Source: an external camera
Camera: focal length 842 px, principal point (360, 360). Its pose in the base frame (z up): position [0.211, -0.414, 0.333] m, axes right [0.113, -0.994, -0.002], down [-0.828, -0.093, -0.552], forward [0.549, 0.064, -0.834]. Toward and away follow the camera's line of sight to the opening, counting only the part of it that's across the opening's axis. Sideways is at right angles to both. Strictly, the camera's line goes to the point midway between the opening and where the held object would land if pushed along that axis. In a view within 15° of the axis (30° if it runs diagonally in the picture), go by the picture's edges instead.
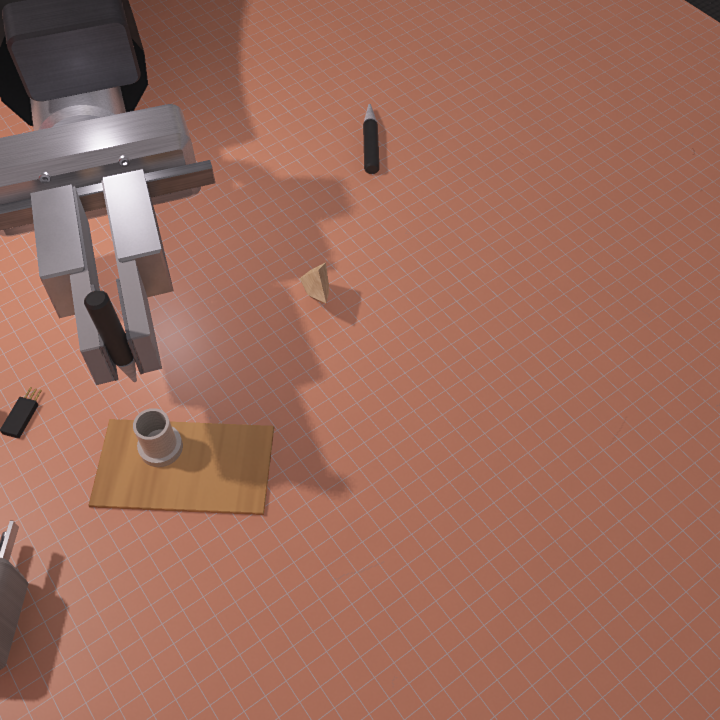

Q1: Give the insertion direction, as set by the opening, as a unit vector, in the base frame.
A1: [0.00, 0.00, -1.00]

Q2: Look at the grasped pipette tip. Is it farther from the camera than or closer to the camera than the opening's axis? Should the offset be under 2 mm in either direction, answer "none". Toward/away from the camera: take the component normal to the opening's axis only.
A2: farther

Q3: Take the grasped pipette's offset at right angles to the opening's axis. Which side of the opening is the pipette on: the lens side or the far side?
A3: the far side

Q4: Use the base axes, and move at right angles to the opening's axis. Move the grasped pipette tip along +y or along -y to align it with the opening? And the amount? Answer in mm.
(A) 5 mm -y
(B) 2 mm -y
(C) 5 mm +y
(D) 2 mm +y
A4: B

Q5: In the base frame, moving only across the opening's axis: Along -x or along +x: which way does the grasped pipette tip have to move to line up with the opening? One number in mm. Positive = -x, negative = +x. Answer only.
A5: 5

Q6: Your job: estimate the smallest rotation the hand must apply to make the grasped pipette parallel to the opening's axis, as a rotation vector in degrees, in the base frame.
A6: [2, 0, 0]

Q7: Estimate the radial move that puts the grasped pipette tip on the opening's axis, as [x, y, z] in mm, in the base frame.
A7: [-4.6, -2.0, 0.0]

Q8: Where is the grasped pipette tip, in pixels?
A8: (134, 380)

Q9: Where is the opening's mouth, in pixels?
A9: (150, 423)

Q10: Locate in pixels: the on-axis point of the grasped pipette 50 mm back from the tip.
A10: (98, 304)

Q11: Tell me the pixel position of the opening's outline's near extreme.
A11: (155, 435)

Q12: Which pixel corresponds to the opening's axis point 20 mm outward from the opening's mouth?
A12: (140, 399)

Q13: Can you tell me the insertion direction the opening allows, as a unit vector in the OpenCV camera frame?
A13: [0.00, 0.55, 0.83]

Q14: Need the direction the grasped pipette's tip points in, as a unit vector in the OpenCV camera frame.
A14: [0.03, 0.55, 0.83]

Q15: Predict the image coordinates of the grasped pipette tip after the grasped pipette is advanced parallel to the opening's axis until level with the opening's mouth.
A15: (148, 413)
